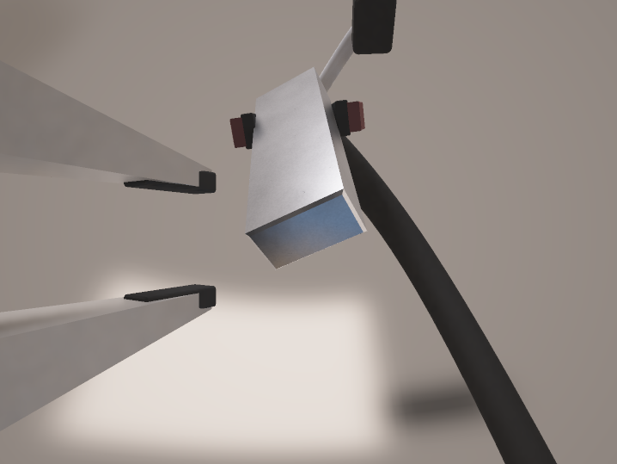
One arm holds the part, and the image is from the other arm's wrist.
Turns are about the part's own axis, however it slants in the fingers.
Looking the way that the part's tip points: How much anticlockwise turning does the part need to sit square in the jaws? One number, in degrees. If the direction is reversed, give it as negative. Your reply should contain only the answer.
20.7
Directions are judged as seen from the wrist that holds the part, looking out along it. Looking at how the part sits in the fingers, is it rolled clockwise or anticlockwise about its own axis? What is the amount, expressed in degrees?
20.7° clockwise
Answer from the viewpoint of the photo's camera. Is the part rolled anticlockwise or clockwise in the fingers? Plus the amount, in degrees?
20.7° anticlockwise
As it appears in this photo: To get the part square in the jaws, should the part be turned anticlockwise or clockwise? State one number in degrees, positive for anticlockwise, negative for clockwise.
-20.7
